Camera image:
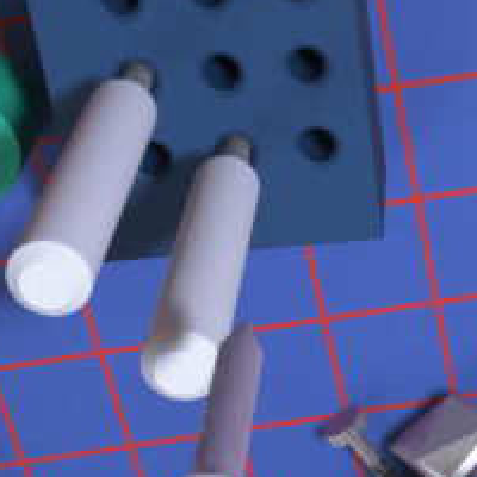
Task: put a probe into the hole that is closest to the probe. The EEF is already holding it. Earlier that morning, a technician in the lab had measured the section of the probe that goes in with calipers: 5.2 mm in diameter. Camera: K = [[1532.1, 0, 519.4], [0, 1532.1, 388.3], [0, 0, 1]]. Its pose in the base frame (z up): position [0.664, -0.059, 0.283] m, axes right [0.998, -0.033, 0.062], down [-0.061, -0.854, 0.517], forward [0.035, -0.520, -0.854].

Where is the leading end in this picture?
(245, 322)

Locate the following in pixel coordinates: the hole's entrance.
(305, 68)

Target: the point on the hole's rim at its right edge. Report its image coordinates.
(324, 72)

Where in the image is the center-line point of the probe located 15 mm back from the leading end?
(233, 387)

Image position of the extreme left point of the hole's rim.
(287, 64)

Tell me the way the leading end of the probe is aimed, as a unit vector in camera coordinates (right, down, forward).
[-0.06, -0.52, 0.85]

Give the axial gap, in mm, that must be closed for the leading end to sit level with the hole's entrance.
88 mm

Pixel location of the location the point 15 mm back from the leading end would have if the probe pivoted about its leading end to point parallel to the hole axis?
(233, 387)

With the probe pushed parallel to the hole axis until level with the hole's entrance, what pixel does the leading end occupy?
(293, 71)

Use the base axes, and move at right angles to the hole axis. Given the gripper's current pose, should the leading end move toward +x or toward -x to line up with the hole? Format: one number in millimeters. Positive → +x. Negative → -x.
2

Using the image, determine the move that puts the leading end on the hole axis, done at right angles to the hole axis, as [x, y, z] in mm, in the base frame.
[2.1, 0.4, 0.0]

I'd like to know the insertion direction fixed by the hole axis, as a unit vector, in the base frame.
[0.00, 0.00, -1.00]

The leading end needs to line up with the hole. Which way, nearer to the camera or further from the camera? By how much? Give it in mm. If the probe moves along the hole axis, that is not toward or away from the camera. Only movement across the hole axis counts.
1 mm nearer
